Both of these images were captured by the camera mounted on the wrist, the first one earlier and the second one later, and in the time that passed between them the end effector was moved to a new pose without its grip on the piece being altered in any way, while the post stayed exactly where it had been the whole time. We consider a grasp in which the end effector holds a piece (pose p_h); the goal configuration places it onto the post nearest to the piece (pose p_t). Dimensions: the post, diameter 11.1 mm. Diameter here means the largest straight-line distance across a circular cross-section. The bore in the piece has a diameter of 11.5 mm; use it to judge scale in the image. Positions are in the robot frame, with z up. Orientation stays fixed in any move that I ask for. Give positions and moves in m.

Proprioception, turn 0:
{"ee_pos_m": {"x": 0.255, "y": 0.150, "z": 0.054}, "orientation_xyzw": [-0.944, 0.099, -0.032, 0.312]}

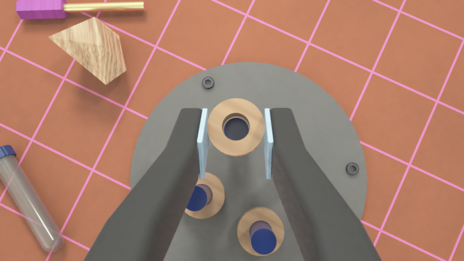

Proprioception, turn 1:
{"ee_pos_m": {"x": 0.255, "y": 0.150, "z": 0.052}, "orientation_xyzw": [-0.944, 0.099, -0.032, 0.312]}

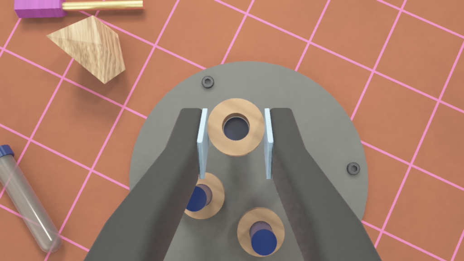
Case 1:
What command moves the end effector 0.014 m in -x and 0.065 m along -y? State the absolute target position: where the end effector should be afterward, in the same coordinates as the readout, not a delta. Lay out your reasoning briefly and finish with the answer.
Now at {"x": 0.255, "y": 0.150, "z": 0.052}
Move by {"x": -0.014, "y": -0.065, "z": 0.000}
x: 0.255 - 0.014 = 0.241
y: 0.150 - 0.065 = 0.085
z: 0.052 + 0.000 = 0.052
So: {"x": 0.241, "y": 0.085, "z": 0.052}
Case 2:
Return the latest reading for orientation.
[-0.944, 0.099, -0.032, 0.312]
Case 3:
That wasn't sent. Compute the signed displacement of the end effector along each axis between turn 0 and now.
{"x": 0.000, "y": 0.000, "z": -0.002}
